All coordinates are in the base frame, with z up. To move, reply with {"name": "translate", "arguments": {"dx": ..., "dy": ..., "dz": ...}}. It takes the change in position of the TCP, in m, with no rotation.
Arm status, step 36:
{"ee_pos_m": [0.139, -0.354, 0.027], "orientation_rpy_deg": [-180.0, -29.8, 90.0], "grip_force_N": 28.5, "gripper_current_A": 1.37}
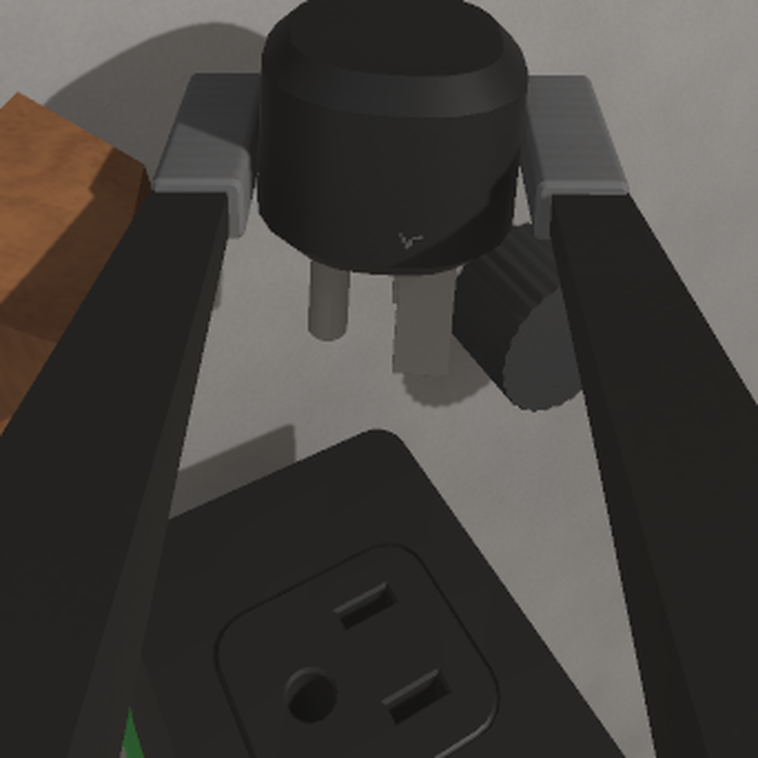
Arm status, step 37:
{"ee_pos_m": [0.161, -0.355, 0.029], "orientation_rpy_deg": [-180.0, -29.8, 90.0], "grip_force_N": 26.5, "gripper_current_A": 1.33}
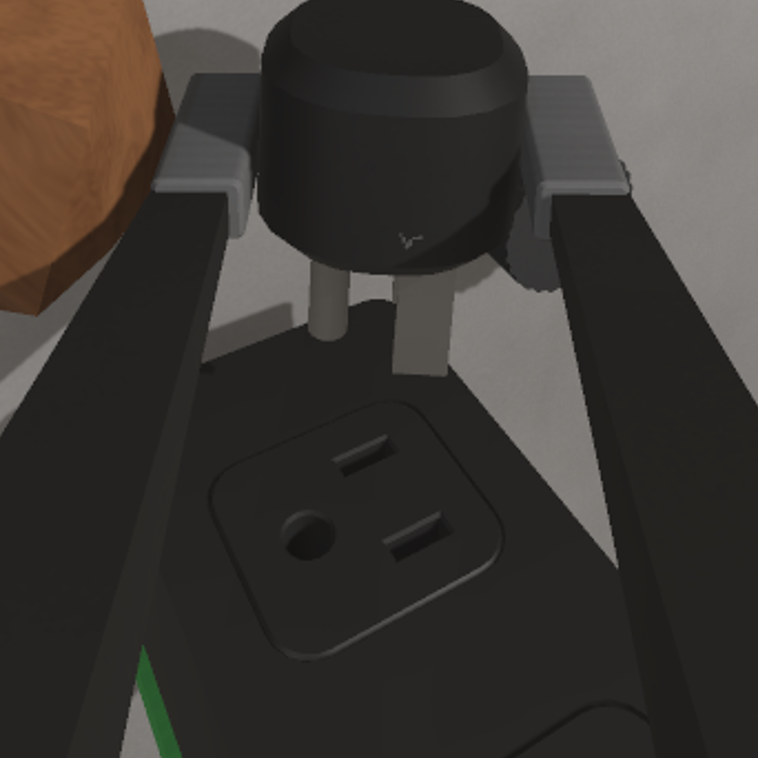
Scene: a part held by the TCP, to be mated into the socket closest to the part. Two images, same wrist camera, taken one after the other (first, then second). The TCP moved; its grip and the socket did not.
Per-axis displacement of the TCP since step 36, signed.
[0.022, -0.001, 0.002]
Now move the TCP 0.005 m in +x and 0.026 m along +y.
{"name": "translate", "arguments": {"dx": 0.005, "dy": 0.026, "dz": 0.000}}
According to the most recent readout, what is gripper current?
1.33 A
